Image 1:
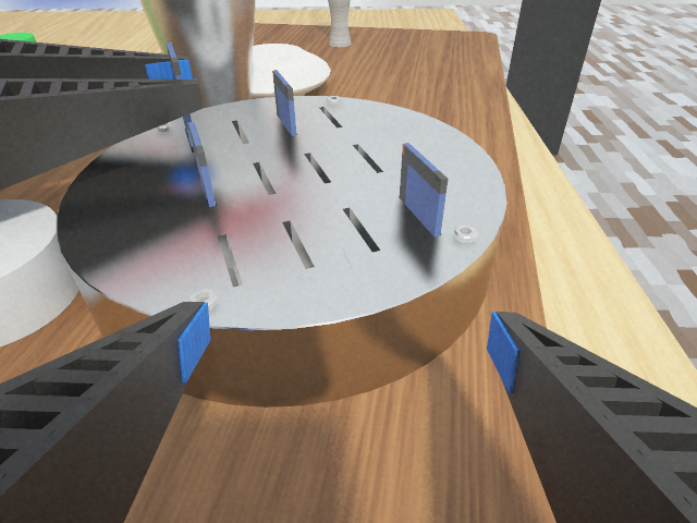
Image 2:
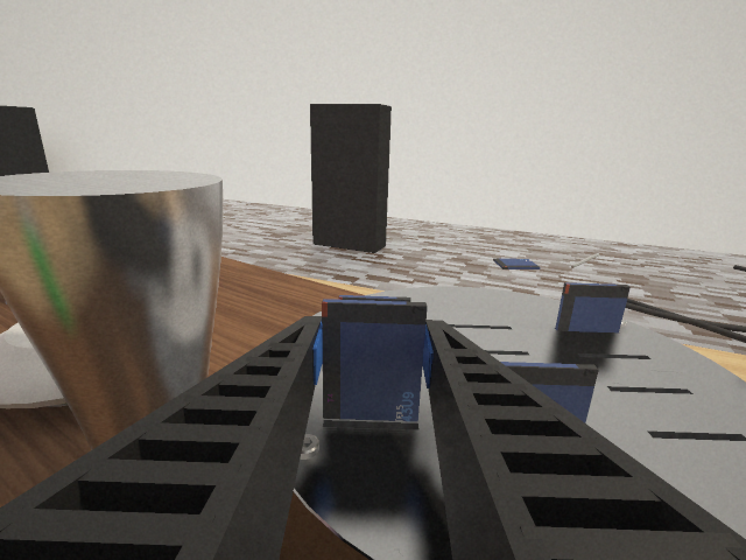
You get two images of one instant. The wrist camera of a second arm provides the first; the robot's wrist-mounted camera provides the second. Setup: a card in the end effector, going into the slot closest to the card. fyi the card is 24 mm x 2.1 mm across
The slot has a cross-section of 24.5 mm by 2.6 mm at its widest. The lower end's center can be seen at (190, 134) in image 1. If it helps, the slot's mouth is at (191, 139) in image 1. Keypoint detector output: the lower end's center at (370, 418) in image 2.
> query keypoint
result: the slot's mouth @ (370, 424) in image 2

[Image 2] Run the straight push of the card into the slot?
Yes. It's lined up and straight, so slide it straight in.
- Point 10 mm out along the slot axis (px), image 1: (186, 115)
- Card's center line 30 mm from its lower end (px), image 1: (173, 57)
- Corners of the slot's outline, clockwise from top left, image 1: (184, 128), (190, 127), (198, 151), (192, 152)
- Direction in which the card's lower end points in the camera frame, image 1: [0.01, 0.78, 0.63]
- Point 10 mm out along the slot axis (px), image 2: (371, 391)
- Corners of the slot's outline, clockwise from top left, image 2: (323, 420), (418, 423), (419, 430), (322, 426)
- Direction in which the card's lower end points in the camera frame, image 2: [-0.03, 0.94, 0.33]
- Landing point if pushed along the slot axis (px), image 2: (370, 424)
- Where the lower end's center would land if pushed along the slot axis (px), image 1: (191, 139)
